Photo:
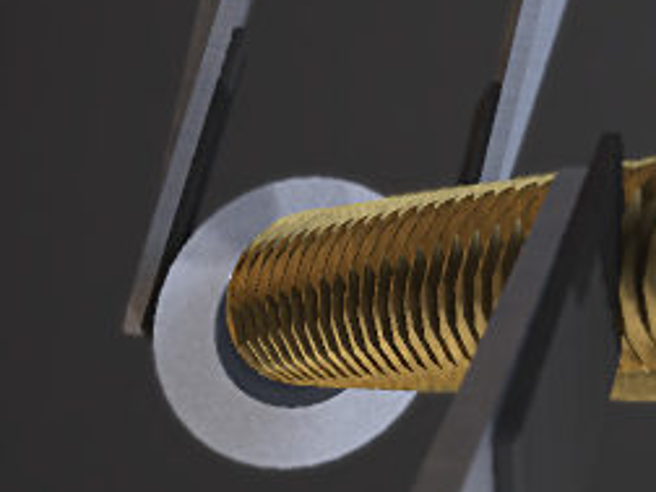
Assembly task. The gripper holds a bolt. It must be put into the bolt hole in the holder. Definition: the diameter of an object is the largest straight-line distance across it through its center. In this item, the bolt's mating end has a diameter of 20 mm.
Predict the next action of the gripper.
Swing the bolt's tail end 20° left, pivoting on its tip. Move the bolt 2.6 mm toward the bottom of the picture. Then slide it straight in.
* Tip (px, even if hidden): [305, 297]
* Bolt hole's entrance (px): [301, 319]
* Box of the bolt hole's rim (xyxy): [213, 233, 387, 407]
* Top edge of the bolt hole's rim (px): [310, 232]
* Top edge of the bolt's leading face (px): [312, 218]
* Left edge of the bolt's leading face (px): [229, 296]

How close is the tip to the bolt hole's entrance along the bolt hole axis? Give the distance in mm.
Unclear from nearly end-on: about 0 to 23 mm. A side view would help.
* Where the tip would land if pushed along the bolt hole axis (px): [304, 296]
